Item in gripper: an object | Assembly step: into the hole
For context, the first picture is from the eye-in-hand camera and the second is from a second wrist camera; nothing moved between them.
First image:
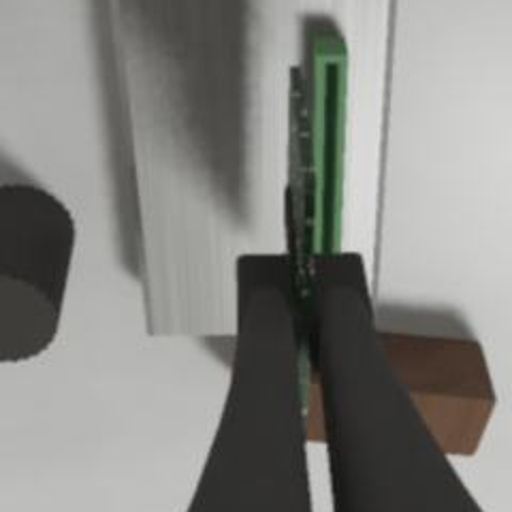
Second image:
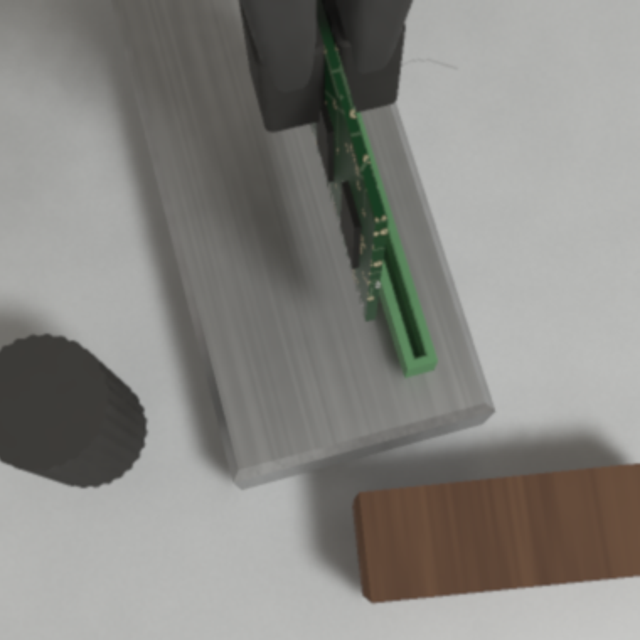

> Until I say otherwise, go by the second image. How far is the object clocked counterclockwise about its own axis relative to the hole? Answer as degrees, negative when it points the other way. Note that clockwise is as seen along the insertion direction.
-1
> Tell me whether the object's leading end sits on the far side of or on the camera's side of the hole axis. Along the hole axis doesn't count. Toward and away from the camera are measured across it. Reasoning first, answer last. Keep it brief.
The second image: leading end at (326, 166), hole at (373, 206)
The first image: leading end at (290, 214), hole at (328, 202)
Let g be the gap along the axis, d the offset away from the second image's camera, and s the offset to the right in the second image
s ≈ -8.0 mm
In the second image it looks 5.5 mm out along the axis: 0.42 g + 0.91 d + 0.06 s = 5.5
In the first image it looks 1.3 mm out along the axis: 0.6 g - 0.73 d + 0.33 s = 1.3
Solving: g = 9.3 mm, d = 2.3 mm
So: far side
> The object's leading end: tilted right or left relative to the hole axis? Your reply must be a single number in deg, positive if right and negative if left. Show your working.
Leading end at (326, 166)
30 mm back along its center line: (323, 39)
If it were straight, that would be at (323, 51)
The difference has a component of 0.2 px left
At about 8.03 px/mm, that's 0.2 / 8.03 = 0.0 mm
Its back end leans asin(0.0 / 30) = 0° that way
So: 0
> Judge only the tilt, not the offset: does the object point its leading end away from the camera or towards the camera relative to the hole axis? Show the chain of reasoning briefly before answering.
Leading end at (326, 166)
30 mm back along its center line: (323, 39)
If it were straight, that would be at (323, 51)
The difference has a component of 11.8 px away from the camera
At about 7.2 px/mm, that's 11.8 / 7.2 = 1.6 mm
Its back end leans asin(1.6 / 30) = 3° that way, so its leading end points towards the camera
So: towards
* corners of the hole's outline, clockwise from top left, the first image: (325, 65), (338, 65), (330, 317), (319, 317)
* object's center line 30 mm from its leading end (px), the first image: (303, 333)
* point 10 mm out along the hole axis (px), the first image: (332, 237)
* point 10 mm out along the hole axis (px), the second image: (376, 179)
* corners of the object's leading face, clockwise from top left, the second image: (283, 30), (292, 28), (374, 315), (363, 318)
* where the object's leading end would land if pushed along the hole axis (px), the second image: (327, 192)
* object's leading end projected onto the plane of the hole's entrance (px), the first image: (288, 181)
